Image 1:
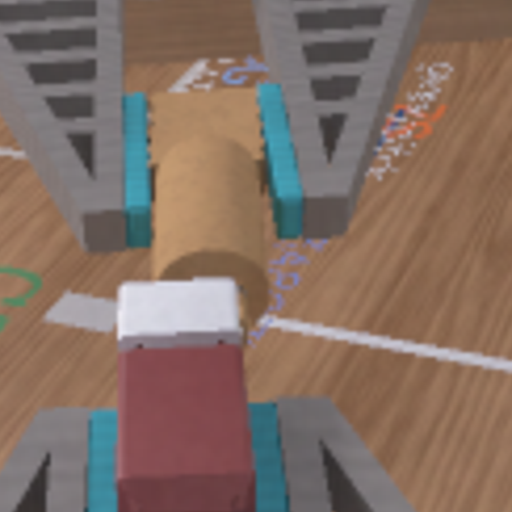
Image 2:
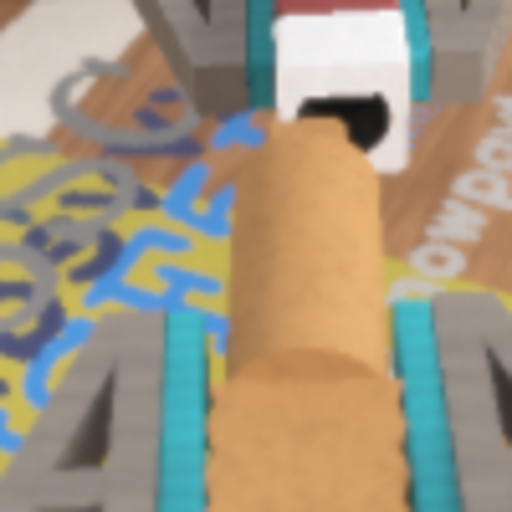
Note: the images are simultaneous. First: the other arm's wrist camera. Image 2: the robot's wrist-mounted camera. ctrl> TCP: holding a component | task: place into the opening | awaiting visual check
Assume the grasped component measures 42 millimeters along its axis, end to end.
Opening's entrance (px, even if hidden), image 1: (178, 328)
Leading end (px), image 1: (213, 335)
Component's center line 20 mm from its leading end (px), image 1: (208, 211)
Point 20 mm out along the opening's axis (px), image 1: (173, 199)
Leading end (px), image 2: (305, 137)
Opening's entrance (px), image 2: (343, 120)
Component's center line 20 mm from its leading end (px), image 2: (306, 331)
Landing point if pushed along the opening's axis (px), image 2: (305, 135)
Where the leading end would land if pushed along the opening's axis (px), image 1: (213, 337)

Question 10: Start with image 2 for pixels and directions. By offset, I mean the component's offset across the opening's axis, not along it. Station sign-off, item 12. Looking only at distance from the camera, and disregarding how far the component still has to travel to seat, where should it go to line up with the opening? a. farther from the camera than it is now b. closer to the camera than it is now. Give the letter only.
b

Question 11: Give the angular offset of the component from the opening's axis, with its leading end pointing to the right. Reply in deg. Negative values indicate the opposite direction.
1

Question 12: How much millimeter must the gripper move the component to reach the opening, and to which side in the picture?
2.8 mm to the right

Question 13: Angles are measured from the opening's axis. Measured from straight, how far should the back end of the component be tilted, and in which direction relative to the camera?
2°, toward the camera

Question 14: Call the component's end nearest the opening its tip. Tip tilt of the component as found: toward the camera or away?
As found, the tip is tilted 2° toward the camera.
